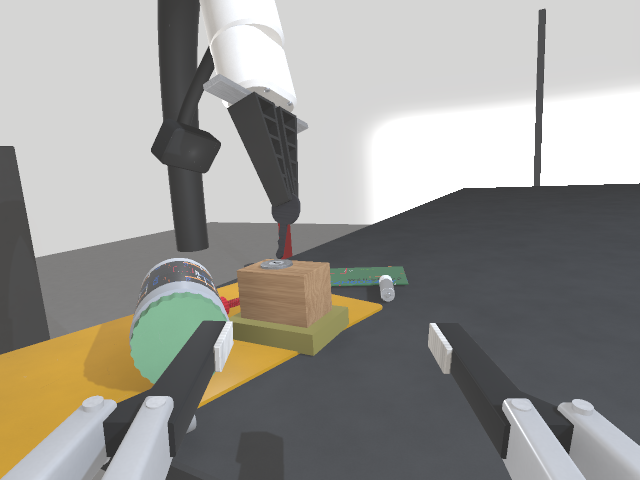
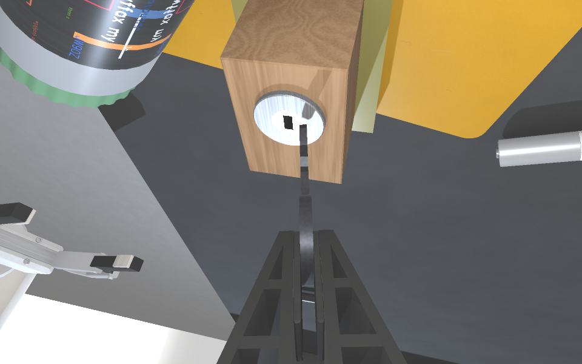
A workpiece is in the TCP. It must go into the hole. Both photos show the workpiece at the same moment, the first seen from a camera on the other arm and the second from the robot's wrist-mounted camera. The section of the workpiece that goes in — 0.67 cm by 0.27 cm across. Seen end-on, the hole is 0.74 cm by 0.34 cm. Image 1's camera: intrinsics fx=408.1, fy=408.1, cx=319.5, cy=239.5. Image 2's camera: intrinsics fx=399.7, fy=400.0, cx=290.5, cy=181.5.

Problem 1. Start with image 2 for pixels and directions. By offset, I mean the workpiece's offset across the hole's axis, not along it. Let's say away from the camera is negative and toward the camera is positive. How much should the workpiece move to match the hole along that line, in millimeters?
-3 mm

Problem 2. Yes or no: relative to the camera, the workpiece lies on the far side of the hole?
No

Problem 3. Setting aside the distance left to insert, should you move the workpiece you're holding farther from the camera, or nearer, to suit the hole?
Farther

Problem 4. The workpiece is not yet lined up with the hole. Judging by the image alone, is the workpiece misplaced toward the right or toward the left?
Toward the right

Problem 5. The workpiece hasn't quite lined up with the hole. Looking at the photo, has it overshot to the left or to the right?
It has overshot to the right.

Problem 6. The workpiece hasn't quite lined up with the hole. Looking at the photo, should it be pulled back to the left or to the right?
It should be pulled back to the left.

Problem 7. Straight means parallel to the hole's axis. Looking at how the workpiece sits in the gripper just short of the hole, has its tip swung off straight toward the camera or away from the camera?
Its tip has swung 2.6° toward the camera.

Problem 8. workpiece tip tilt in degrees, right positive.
-14.2

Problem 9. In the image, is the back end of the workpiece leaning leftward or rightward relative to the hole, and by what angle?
Rightward, 14.2°

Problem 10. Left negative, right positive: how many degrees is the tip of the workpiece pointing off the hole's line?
-14.2°
